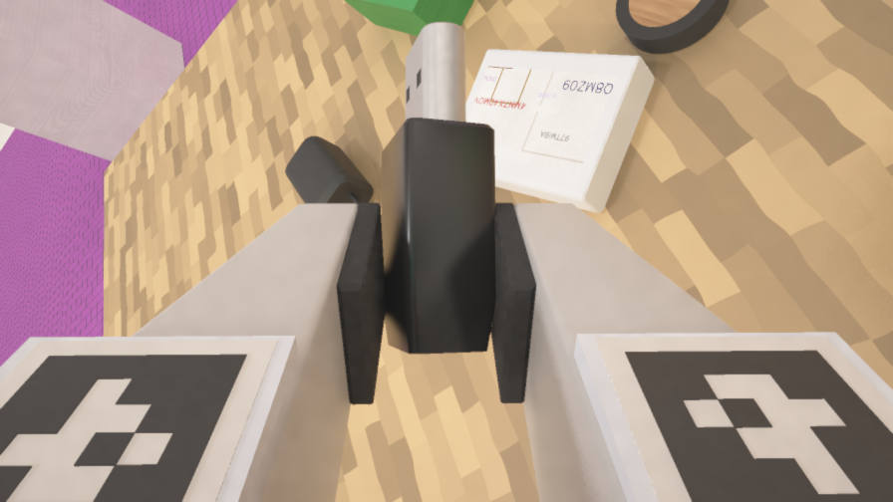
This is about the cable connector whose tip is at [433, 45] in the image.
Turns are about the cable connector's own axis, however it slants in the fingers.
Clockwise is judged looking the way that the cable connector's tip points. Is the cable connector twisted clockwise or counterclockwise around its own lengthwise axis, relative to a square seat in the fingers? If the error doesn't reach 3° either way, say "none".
clockwise

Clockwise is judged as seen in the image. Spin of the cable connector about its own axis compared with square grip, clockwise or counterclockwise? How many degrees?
16.4° clockwise

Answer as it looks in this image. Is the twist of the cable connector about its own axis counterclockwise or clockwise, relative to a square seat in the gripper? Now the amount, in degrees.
16.4° clockwise

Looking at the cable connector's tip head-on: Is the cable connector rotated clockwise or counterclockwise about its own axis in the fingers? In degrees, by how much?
16.4° counterclockwise
